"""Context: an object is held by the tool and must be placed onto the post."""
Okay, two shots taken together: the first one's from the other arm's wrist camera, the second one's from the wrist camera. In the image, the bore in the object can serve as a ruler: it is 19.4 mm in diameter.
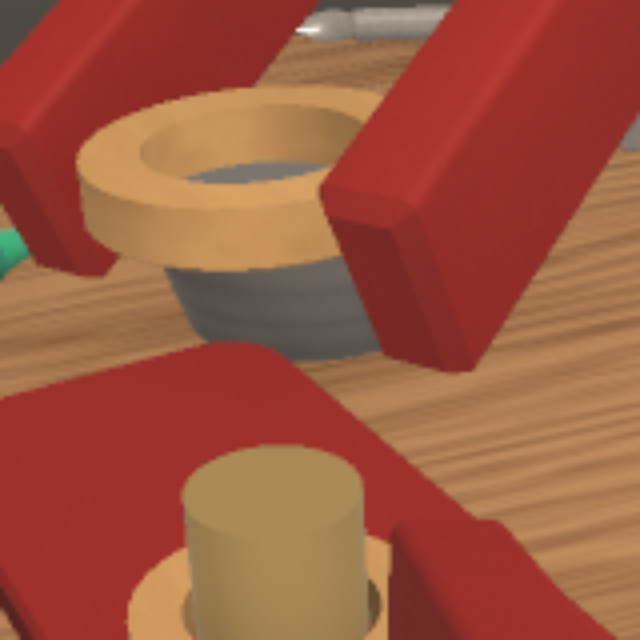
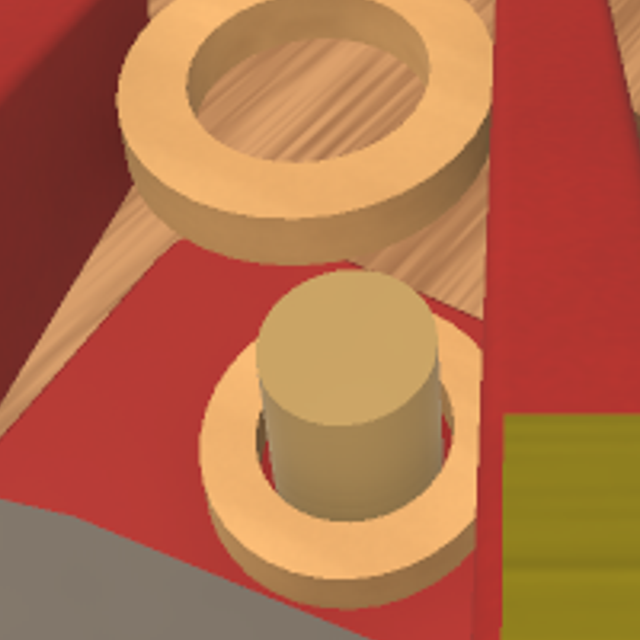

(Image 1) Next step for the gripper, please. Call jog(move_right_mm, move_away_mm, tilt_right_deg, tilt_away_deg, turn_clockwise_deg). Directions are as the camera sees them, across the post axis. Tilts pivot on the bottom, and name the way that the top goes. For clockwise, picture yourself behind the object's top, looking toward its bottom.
jog(-0.7, 0.8, 0, 0, 0)
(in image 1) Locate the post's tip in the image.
(272, 489)
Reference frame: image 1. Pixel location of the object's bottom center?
(258, 201)
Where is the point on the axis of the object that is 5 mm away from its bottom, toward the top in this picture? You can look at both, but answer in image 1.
(253, 146)
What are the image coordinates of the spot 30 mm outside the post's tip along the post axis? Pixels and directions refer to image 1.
(249, 189)
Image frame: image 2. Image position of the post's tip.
(347, 343)
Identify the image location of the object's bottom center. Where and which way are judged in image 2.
(313, 119)
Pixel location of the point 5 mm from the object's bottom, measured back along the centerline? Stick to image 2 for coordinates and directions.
(309, 74)
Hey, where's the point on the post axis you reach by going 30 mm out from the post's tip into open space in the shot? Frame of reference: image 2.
(325, 114)
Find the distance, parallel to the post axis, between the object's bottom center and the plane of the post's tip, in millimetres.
29.2 mm
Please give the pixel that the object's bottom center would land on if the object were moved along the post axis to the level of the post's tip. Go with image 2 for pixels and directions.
(336, 341)
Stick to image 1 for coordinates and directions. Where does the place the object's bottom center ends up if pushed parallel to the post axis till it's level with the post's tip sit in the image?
(279, 493)
